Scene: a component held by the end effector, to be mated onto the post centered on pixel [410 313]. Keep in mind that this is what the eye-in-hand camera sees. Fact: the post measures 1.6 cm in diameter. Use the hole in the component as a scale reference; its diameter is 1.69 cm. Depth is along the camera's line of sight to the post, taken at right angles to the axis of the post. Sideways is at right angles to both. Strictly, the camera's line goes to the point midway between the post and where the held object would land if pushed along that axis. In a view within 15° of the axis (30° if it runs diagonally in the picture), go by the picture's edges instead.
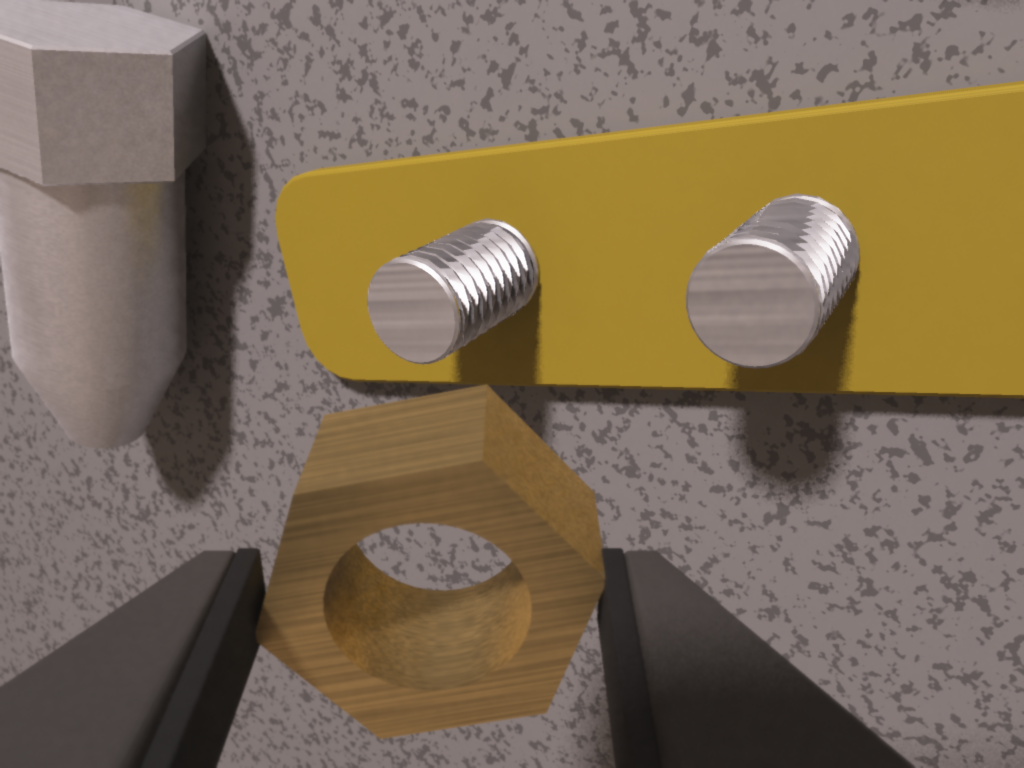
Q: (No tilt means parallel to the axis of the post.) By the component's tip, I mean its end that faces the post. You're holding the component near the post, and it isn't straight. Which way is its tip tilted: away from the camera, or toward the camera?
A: away

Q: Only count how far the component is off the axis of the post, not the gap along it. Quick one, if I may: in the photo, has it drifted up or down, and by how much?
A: Down, 20.8 mm

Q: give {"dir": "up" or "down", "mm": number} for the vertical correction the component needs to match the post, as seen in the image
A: {"dir": "up", "mm": 20.8}

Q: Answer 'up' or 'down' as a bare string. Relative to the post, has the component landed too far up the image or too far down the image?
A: down

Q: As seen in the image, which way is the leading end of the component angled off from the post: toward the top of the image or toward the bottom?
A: top

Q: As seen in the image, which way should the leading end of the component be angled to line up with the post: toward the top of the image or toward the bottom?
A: bottom

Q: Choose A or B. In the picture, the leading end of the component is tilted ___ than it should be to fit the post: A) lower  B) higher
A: B

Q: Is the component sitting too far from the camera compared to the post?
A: No

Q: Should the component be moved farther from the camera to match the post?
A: Yes
